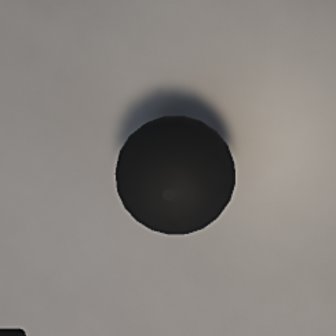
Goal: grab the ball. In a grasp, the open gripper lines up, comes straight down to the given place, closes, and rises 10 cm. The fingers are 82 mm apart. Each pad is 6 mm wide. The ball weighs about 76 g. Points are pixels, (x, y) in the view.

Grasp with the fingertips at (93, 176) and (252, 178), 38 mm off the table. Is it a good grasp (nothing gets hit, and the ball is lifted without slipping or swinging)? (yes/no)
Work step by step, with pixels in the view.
Way in: clear.
The fingers overlap it by 25 mm from their tips.
Width at the pads: 59 mm
Once gripped, the pads press on it about 10° from head-on.
Weight: about 76 g
Center of mass: (176, 175), 2 mm horizontally from the middle of where it's gripped
The pads can hold that.
Answer: yes
